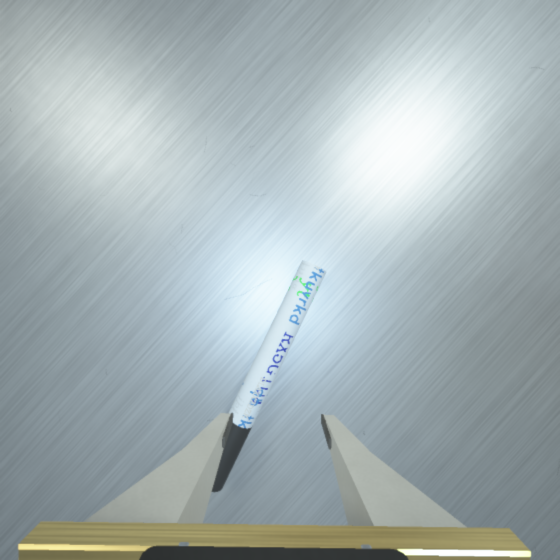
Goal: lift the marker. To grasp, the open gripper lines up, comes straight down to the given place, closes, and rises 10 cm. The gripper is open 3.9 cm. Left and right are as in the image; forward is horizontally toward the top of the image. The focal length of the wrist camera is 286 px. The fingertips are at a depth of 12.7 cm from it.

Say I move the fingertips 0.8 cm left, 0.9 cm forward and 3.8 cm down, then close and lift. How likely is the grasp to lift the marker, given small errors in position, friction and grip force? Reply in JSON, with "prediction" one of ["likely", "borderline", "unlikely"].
{"prediction": "borderline"}
